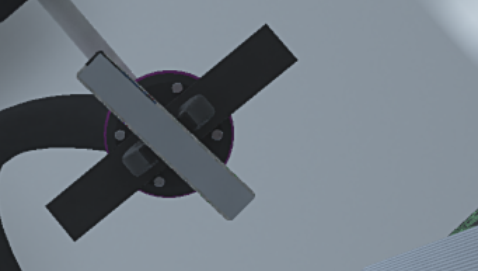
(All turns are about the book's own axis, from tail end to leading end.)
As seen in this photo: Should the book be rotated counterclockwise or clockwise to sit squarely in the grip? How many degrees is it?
Clockwise, 7 degrees
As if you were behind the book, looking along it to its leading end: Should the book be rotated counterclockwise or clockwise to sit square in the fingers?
Counterclockwise
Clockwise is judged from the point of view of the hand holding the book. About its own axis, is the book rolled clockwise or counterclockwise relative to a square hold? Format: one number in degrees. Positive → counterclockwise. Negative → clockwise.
-7
